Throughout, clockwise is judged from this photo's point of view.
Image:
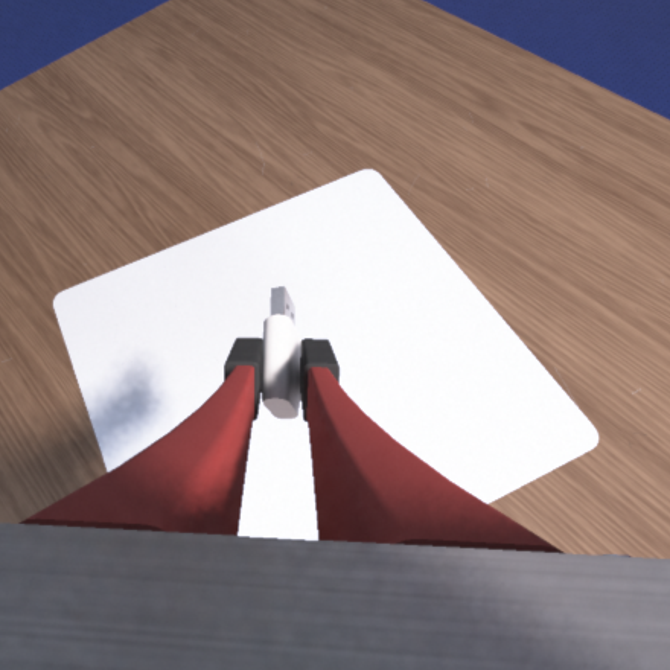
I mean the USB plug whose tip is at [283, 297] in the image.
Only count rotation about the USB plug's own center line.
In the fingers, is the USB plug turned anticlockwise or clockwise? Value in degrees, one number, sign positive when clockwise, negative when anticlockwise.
-18
